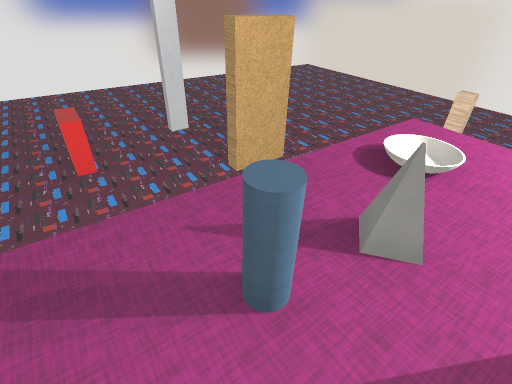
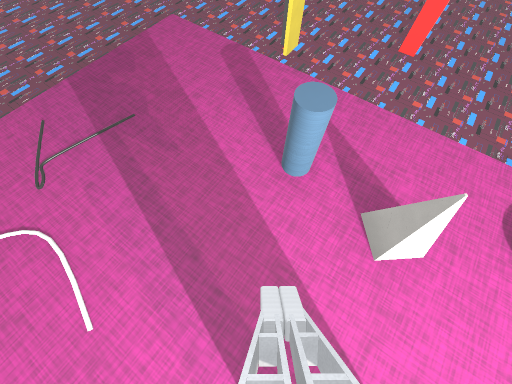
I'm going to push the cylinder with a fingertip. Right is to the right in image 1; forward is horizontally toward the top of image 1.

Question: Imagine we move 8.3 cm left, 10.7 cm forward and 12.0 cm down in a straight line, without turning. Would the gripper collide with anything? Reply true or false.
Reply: false
